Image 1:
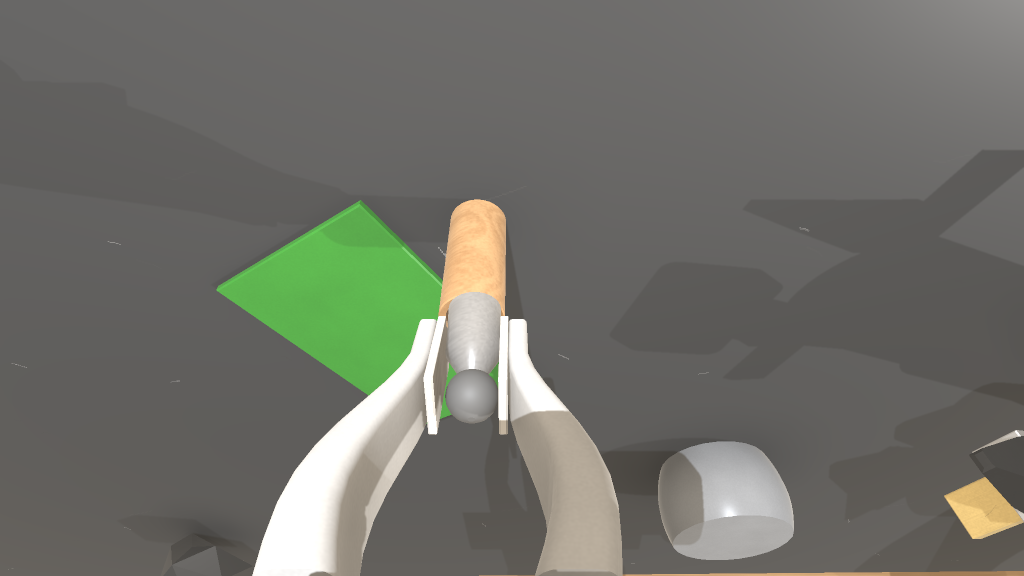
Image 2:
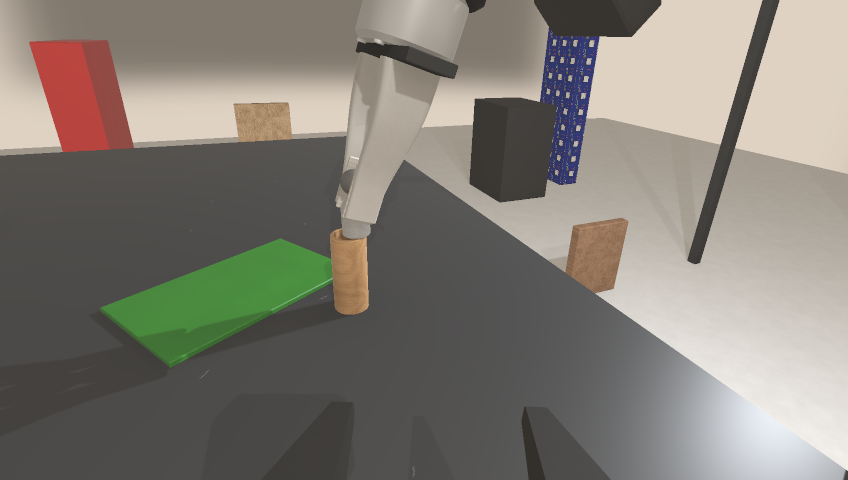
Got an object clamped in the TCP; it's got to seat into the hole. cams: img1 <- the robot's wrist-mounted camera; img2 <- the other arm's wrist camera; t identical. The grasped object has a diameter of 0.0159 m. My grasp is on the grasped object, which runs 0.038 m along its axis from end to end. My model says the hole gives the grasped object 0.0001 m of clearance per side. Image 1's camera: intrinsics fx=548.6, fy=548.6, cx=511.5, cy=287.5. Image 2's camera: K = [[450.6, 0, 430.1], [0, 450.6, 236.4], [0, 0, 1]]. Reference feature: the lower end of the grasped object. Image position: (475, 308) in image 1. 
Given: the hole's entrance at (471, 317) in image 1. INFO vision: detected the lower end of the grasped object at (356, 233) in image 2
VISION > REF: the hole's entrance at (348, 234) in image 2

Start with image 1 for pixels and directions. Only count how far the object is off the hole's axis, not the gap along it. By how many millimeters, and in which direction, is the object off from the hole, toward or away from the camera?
5 mm toward the camera
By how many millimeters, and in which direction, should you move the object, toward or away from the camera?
5 mm away from the camera
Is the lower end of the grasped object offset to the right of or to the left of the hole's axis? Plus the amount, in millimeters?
right, 1 mm
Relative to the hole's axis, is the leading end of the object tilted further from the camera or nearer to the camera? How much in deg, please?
nearer, 1 deg
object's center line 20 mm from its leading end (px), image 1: (473, 362)
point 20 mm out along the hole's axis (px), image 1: (468, 370)
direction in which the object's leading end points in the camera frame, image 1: [-0.02, -0.72, 0.69]
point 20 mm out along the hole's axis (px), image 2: (346, 201)
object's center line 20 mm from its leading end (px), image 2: (354, 200)
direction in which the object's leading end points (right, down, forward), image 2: [-0.01, 0.90, 0.43]
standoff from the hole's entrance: 0 mm
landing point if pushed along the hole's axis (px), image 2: (356, 234)
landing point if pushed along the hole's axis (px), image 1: (475, 307)
